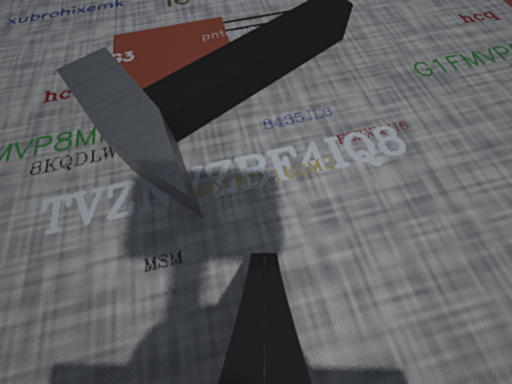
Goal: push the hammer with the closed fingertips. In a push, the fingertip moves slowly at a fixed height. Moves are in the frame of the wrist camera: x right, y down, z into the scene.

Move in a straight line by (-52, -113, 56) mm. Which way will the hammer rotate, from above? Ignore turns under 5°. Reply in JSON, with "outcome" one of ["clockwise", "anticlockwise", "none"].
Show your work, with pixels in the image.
The push goes from (264, 260) to (183, 69).
In the image, it goes mostly up.
The center of mass is at (142, 116). Projected to the push's height, it's at (149, 128).
The push's line passes right of the center of mass.
Pushing up, right of the center of mass, turns it counterclockwise.
Answer: {"outcome": "anticlockwise"}

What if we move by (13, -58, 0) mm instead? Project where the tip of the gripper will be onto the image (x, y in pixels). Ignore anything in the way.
(293, 129)

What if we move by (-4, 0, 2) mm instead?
(255, 259)
